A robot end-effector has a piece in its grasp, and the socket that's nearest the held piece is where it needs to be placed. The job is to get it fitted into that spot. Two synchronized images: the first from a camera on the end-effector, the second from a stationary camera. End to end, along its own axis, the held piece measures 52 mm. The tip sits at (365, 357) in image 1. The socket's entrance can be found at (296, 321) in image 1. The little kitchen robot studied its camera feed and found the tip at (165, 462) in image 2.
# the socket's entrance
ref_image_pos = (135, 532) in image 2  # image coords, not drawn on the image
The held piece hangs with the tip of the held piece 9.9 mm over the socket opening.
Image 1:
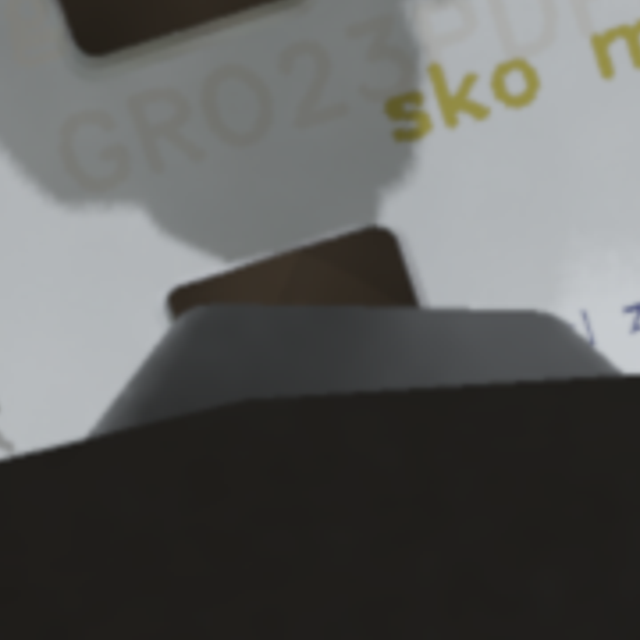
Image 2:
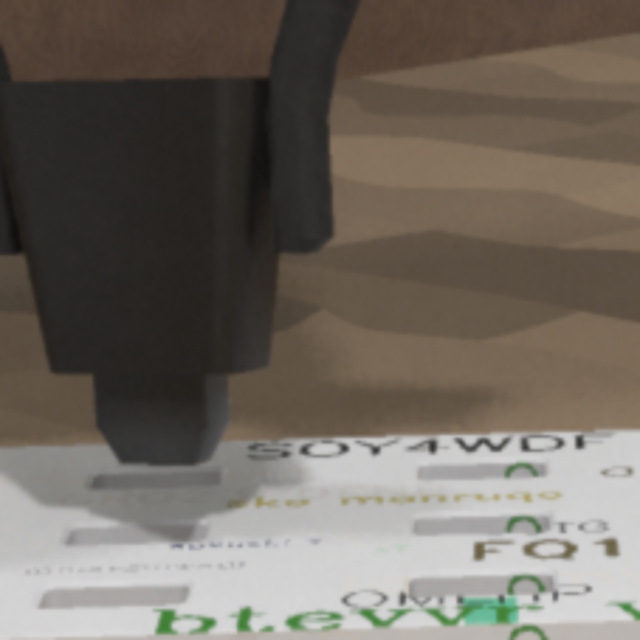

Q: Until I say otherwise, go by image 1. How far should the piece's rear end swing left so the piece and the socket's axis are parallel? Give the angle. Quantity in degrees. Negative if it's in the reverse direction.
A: -1
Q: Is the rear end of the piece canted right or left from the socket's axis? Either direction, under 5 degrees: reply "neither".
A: neither
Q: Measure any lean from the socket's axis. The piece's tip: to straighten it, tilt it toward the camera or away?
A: Toward, by 8°.
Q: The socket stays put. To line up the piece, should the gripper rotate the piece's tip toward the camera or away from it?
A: Rotate the tip 8° toward the camera.
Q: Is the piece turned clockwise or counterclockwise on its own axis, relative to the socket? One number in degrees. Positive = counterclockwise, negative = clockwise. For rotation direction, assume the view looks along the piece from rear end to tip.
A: -19
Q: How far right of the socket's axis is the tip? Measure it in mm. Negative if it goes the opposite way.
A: +4.8
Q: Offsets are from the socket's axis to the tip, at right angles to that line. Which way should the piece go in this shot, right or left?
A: It should go left.
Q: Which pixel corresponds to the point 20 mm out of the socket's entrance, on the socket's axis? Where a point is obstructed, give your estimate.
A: (310, 442)
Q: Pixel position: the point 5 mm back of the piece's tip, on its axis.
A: (367, 379)
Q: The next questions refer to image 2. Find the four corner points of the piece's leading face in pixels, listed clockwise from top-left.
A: (119, 464), (137, 460), (211, 460), (194, 465)
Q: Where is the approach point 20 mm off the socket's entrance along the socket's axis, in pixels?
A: (124, 393)
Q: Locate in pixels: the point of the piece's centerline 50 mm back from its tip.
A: (143, 97)
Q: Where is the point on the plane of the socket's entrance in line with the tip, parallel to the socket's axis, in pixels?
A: (170, 530)
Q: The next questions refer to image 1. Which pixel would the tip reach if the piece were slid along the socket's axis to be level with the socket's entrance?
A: (355, 302)
